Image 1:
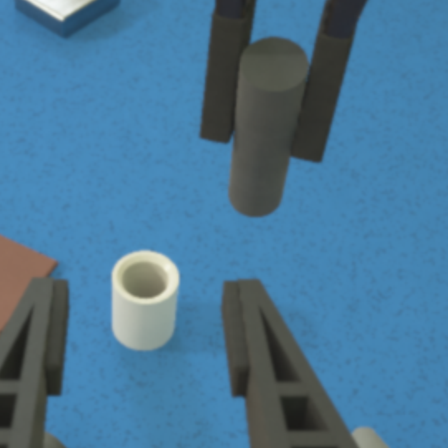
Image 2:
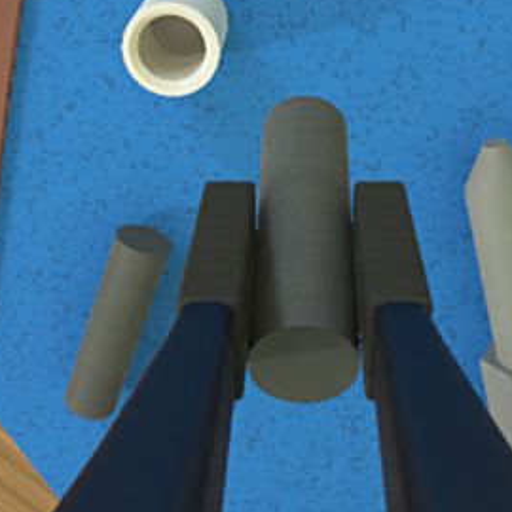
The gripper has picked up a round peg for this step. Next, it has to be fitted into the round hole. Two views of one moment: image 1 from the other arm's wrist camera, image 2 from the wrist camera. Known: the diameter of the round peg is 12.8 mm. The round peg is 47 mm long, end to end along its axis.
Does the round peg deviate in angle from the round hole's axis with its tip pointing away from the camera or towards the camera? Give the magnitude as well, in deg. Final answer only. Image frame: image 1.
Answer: away, 13°
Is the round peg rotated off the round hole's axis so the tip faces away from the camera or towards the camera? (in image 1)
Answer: away
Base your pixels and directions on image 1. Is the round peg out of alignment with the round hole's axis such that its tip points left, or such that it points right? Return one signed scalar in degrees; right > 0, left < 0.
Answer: 2
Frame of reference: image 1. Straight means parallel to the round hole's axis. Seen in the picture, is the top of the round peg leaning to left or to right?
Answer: left
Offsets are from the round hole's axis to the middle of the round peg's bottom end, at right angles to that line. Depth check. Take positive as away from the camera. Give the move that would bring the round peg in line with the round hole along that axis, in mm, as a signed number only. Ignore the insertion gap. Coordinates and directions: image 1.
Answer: +4.8
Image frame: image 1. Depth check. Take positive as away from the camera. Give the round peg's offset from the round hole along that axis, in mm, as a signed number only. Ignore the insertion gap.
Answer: -4.8
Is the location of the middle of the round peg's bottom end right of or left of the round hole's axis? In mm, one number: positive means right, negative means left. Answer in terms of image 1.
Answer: 25.4
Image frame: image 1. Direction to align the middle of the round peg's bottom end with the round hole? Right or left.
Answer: left
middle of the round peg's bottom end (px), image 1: [255, 193]
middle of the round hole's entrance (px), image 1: [145, 276]
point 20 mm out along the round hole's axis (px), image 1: [147, 228]
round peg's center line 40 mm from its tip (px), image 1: [270, 87]
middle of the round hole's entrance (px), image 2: [170, 50]
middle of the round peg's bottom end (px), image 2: [305, 130]
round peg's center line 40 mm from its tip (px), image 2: [304, 320]
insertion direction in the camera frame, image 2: [0.00, -0.36, 0.93]
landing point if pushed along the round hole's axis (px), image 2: [304, 54]
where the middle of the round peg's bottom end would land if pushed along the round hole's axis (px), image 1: [235, 300]
